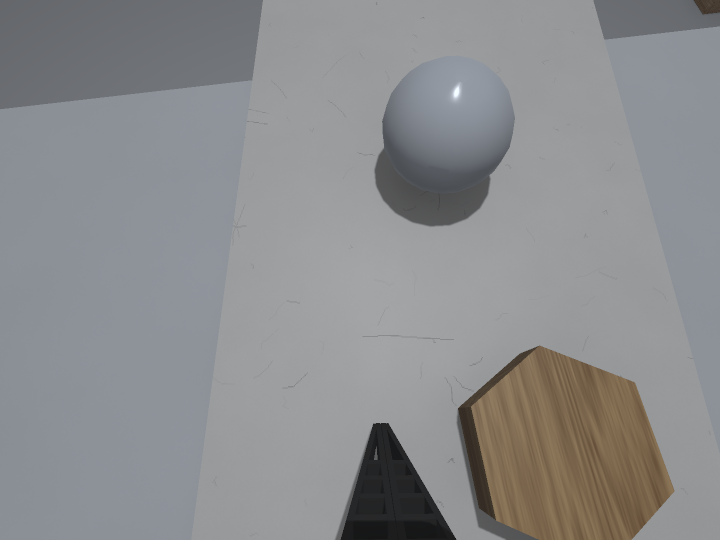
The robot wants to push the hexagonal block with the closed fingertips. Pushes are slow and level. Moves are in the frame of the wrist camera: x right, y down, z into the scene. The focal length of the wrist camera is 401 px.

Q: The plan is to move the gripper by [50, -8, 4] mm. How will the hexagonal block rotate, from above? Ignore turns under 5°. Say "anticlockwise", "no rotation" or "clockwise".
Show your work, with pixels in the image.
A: The push goes from [380, 429] to [502, 406].
In the image, it goes mostly right.
The center of mass is at [556, 445]. Projected to the push's height, it's at [551, 445].
The push's line passes above the center of mass.
Pushing right, above the center of mass, turns it clockwise.
Answer: clockwise
